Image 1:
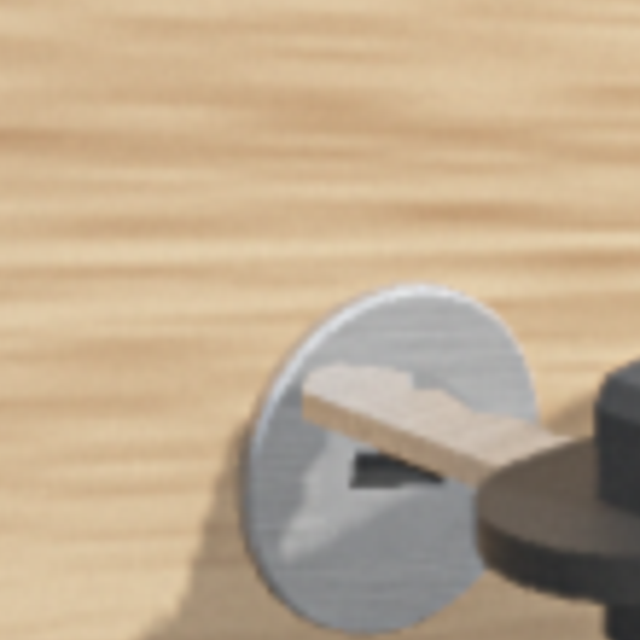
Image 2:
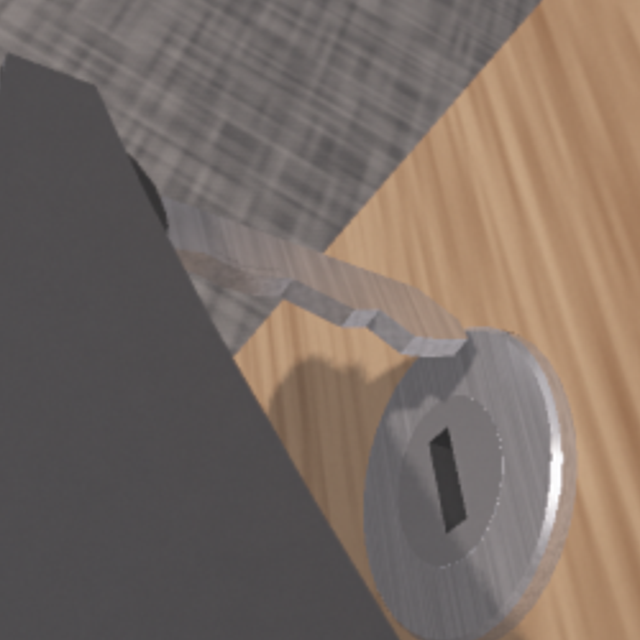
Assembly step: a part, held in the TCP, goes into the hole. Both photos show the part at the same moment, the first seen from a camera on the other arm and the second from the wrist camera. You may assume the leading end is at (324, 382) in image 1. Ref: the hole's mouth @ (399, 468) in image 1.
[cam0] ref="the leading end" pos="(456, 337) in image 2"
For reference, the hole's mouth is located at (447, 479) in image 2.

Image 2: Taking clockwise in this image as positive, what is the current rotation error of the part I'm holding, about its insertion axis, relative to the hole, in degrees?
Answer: -13°
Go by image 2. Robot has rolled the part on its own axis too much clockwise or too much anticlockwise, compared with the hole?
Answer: anticlockwise
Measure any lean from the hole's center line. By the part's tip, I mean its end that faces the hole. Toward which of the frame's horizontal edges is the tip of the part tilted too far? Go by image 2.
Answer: Toward the bottom edge
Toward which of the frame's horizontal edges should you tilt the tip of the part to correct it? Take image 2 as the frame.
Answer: Toward the top edge
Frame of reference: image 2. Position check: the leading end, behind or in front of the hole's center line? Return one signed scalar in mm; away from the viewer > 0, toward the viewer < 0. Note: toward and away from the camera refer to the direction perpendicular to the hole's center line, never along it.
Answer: 0.4
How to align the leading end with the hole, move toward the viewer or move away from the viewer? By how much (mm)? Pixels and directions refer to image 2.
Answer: Toward, 0.4 mm
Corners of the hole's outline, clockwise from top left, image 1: (354, 450), (449, 446), (443, 485), (348, 489)
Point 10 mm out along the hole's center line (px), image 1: (481, 510)
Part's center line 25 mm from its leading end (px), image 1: (544, 465)
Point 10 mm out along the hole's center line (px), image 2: (331, 448)
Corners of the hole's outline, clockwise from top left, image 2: (428, 443), (448, 426), (467, 518), (446, 534)
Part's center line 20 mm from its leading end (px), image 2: (230, 258)
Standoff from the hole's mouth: 1.9 mm
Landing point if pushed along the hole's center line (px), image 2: (477, 344)
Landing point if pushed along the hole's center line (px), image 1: (309, 374)
